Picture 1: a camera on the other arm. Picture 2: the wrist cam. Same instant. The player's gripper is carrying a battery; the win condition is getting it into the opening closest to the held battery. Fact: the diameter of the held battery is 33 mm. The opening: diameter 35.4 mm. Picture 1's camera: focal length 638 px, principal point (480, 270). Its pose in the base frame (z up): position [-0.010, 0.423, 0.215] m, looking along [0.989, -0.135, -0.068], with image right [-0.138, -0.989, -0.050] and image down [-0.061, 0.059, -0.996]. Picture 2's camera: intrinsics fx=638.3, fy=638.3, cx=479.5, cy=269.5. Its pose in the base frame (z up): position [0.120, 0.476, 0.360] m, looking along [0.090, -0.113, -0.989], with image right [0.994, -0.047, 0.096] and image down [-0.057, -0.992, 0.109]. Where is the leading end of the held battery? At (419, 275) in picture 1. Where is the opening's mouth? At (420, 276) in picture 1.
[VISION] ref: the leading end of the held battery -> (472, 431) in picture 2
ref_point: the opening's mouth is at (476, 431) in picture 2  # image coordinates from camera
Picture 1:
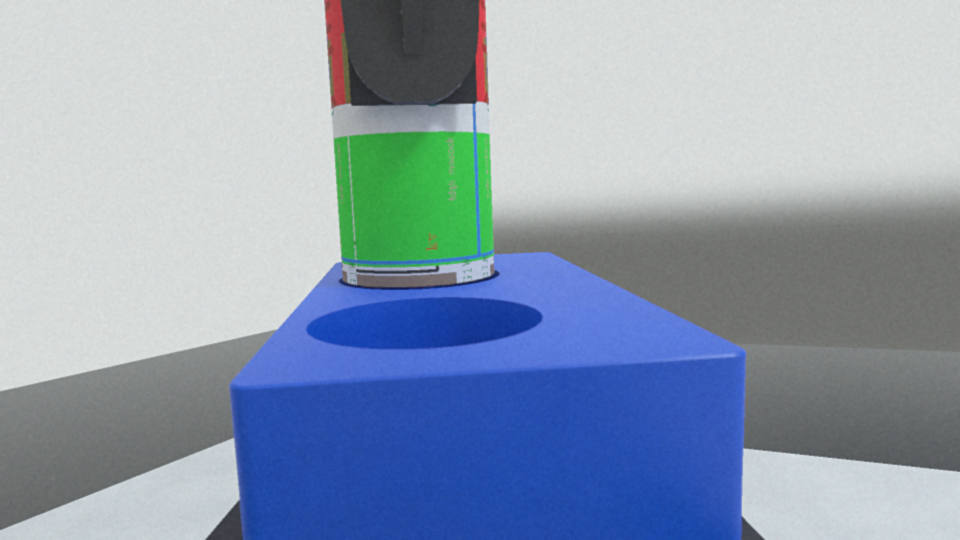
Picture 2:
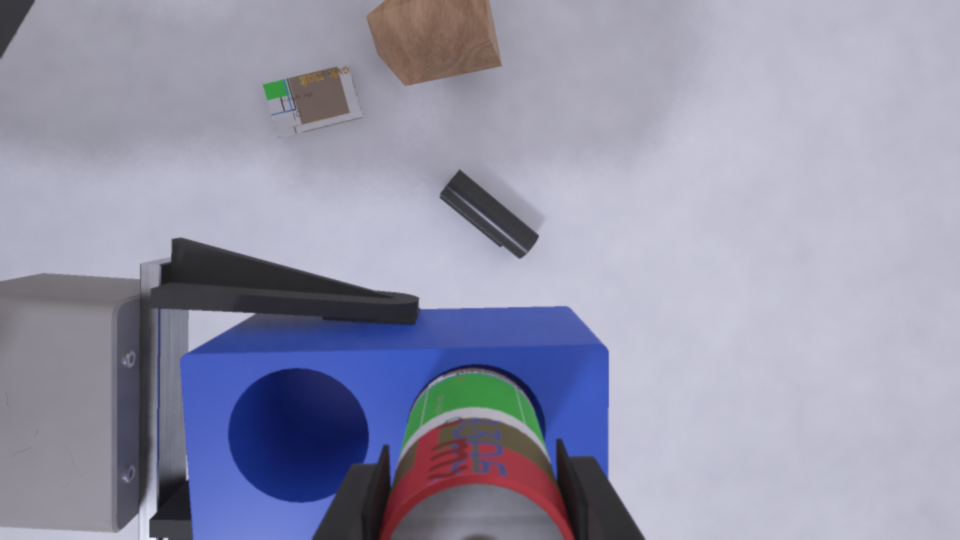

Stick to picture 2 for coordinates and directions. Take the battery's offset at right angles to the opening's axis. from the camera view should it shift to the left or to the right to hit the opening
to the right
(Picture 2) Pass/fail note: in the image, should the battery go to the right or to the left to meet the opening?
To the right
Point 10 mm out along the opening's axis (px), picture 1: (418, 230)
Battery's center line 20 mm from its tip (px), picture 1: (414, 183)
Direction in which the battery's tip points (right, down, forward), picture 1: [0.04, 0.99, 0.14]
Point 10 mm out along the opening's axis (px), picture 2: (476, 447)
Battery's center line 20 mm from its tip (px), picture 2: (473, 464)
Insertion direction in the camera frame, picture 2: [-0.02, -0.12, 0.99]
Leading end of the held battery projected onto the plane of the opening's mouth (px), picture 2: (472, 431)
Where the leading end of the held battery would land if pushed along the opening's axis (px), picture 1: (419, 276)
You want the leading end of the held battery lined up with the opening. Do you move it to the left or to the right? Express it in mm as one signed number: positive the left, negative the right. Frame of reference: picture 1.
-0.2
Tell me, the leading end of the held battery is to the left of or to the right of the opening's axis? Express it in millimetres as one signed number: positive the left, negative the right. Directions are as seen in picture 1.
0.2
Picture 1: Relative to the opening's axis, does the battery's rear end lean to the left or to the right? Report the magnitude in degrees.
0 deg
